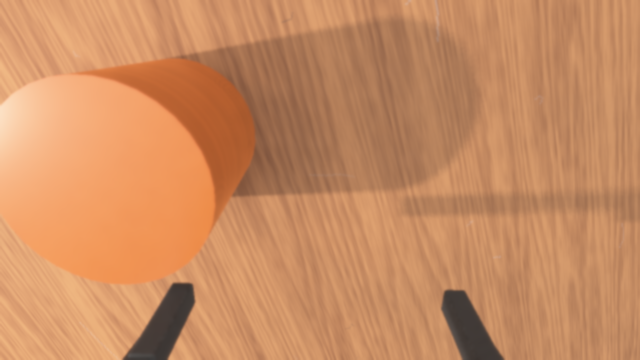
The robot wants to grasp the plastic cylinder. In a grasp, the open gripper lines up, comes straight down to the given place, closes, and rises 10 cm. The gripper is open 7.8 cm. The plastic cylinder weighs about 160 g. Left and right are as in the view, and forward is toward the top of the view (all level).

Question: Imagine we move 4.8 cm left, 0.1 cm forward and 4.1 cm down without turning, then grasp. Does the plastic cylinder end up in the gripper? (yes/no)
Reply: no

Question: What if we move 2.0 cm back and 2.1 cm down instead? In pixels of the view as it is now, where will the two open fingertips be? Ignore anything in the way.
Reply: (219, 299) and (419, 304)

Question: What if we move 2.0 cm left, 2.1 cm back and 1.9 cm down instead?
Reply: (165, 305) and (367, 310)
